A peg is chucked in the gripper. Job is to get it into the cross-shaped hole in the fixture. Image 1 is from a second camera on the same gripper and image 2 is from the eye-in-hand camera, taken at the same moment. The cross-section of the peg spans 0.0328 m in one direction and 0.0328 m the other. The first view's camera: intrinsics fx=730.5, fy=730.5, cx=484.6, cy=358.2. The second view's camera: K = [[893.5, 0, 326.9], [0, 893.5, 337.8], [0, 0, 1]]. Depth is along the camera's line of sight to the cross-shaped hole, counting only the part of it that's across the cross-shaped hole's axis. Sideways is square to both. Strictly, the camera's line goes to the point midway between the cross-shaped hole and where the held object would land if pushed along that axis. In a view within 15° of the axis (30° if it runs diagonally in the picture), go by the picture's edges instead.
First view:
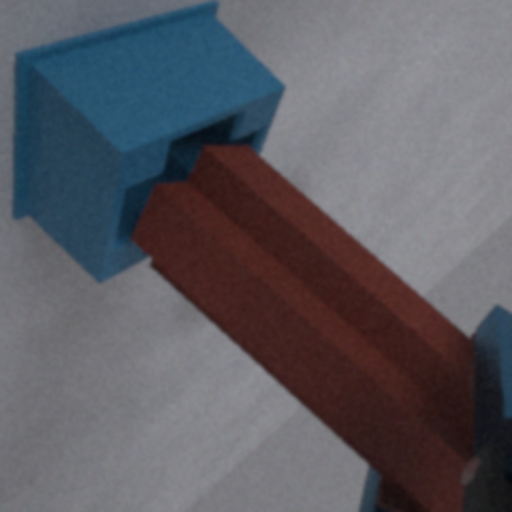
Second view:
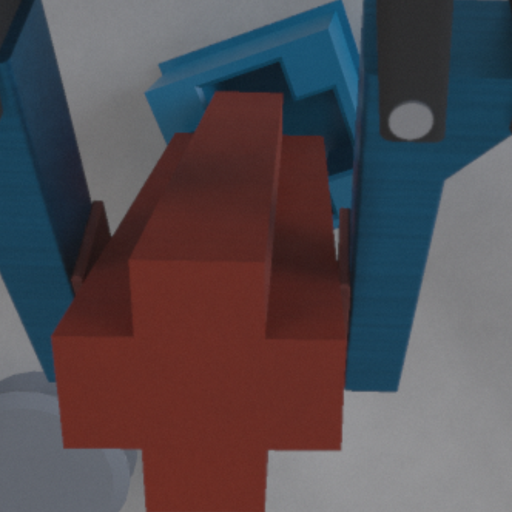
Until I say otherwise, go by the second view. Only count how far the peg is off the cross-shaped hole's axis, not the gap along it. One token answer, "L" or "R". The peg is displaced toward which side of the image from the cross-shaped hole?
L
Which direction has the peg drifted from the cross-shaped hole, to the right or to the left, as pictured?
It has drifted to the left.
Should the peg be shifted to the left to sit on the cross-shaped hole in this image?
No
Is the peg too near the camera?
No
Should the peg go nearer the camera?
Yes
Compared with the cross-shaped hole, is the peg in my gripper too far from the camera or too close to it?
It's too far from the camera.
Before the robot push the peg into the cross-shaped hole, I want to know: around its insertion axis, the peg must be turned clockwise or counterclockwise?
Counterclockwise
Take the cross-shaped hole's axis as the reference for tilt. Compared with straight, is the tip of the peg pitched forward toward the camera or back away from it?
The tip is pitched back away from the camera.
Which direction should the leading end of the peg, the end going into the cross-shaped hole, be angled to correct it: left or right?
right
